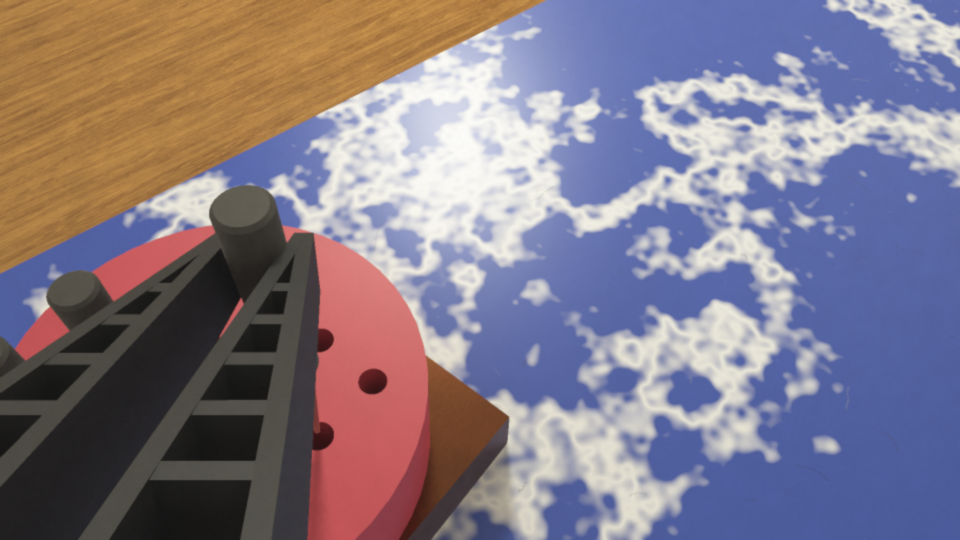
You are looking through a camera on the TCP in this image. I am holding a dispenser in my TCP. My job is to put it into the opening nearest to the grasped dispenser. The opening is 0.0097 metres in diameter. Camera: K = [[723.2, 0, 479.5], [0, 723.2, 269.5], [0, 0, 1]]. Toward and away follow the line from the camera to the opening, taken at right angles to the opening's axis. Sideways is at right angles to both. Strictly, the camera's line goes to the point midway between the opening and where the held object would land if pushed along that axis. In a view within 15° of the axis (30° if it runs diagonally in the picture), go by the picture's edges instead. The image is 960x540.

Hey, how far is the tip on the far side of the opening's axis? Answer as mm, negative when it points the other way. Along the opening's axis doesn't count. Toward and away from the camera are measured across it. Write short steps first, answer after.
Tip at (317, 430), opening at (318, 436)
Gap along the axis ≈ 3.6 mm
Pushed straight in, it lands at (318, 435)
Its miss has a component of 0.7 px away from the camera
Scale that way ≈ 2.89 px/mm
Offset = 0.7 / 2.89 = 0.2 mm
=> 0.2

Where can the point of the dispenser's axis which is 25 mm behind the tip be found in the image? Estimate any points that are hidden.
(305, 394)

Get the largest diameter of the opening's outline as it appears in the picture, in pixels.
32 px

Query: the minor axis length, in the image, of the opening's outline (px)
28 px

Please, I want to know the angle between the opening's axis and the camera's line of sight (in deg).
25°

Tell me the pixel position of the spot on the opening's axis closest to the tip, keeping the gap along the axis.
(317, 431)

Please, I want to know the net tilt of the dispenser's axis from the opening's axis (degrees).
0°
